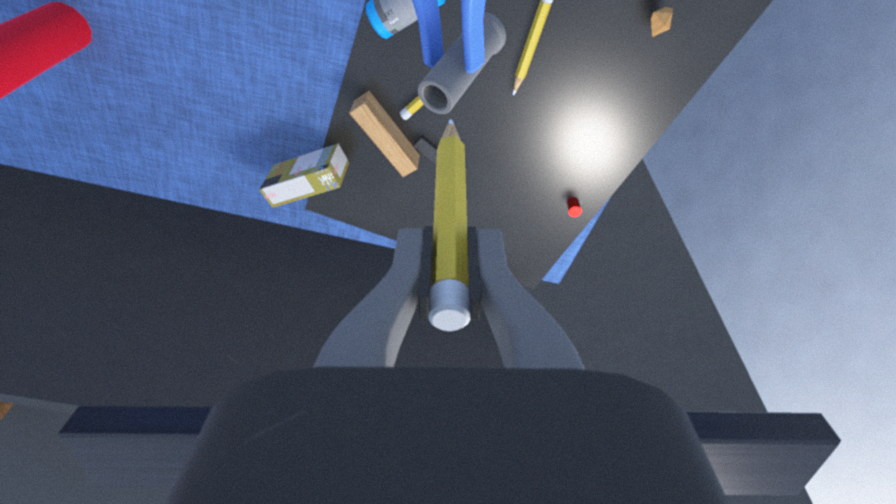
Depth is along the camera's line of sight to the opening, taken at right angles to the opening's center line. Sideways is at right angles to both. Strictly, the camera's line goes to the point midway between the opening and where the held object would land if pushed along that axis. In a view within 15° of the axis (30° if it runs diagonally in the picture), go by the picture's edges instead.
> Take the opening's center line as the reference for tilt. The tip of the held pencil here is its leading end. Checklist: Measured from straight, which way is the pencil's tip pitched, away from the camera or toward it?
The tip is pitched 27° away from the camera.

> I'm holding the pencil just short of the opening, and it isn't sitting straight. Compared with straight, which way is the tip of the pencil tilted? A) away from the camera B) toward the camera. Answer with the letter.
A

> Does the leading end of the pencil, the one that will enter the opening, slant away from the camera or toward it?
away

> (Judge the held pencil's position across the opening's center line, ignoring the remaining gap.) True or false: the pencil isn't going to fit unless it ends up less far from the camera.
False

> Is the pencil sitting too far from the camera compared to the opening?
No

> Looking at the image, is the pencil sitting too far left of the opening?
No

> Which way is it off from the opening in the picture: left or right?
Right

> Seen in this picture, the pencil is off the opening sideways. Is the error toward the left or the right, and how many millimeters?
Toward the right, 10.5 mm

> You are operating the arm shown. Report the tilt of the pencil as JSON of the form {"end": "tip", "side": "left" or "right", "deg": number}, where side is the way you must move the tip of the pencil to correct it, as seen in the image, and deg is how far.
{"end": "tip", "side": "right", "deg": 16}

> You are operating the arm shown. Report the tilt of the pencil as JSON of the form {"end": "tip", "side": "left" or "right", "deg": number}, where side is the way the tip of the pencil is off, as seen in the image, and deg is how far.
{"end": "tip", "side": "left", "deg": 16}

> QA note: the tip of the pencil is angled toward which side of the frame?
Left
